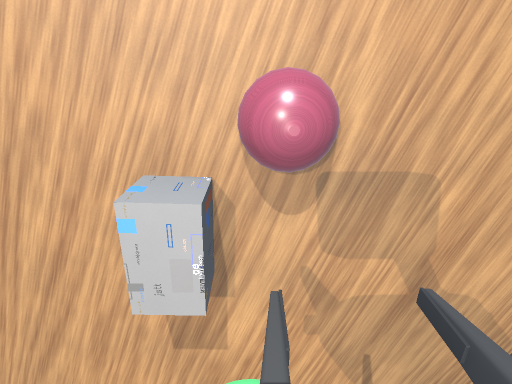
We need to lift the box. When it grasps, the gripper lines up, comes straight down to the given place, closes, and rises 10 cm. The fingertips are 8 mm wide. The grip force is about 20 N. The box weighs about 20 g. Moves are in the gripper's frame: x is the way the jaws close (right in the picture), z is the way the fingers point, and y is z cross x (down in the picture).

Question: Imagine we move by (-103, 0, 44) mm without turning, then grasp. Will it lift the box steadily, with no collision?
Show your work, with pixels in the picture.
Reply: Open fingertips: (80, 241) and (181, 239)
Their height above the table: 13 mm
Way in: a finger hits the box at (170, 259).
Answer: No.

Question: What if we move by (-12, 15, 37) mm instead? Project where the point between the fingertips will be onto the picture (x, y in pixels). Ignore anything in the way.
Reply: (303, 269)

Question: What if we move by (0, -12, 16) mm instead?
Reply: (340, 247)

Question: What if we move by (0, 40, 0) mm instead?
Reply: (338, 365)

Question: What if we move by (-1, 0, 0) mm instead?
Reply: (346, 295)

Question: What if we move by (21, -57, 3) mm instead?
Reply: (428, 152)

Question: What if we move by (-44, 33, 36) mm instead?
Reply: (243, 298)

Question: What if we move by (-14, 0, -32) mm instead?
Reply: (336, 376)
